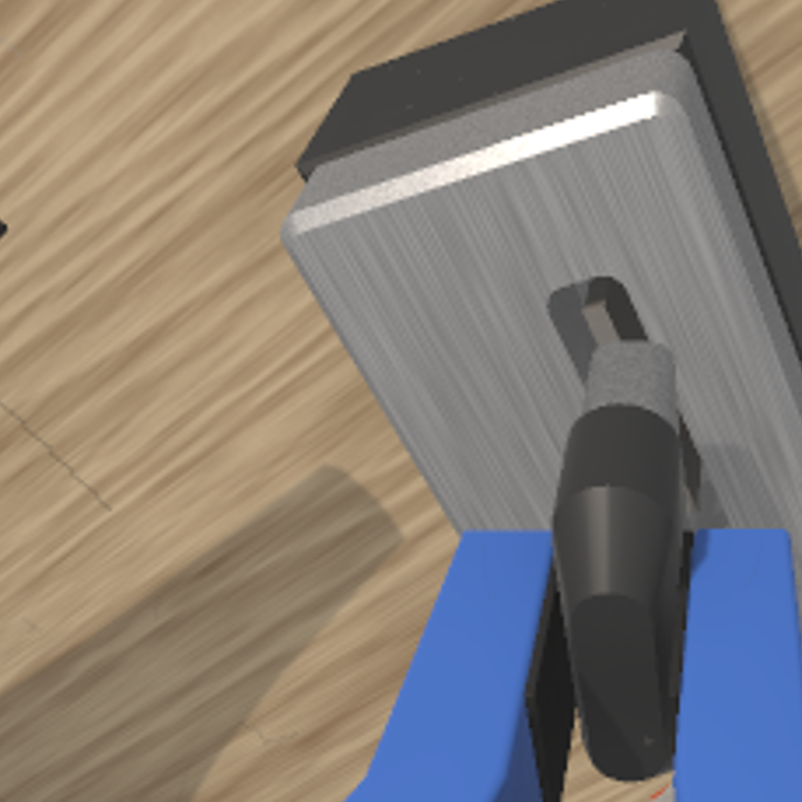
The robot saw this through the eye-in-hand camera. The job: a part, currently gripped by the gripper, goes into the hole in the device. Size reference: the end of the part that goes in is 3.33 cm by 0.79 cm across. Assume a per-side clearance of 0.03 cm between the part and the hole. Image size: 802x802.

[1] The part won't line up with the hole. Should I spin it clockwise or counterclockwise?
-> Spin it 18° counterclockwise.

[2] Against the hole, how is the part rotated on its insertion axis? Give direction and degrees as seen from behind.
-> Clockwise 18°

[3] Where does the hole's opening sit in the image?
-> (642, 421)

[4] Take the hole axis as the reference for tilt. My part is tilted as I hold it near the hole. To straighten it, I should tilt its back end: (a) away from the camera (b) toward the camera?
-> b

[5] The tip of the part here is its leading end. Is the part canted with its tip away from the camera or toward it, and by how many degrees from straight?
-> Tip toward the camera, 2°

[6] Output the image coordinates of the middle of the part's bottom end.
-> (644, 483)

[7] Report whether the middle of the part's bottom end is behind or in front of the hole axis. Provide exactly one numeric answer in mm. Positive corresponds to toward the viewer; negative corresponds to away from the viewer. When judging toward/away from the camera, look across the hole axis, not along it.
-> -1

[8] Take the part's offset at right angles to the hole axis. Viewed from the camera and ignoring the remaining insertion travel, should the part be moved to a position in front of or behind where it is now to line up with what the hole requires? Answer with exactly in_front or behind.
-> in_front

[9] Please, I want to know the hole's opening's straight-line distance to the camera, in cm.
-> 15.2 cm

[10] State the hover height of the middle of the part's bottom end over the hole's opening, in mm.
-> 9 mm

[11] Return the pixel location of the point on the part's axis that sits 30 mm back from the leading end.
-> (620, 693)

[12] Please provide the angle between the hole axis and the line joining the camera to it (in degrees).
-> 33°

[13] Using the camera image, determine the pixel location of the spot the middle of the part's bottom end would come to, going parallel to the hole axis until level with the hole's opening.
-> (651, 434)
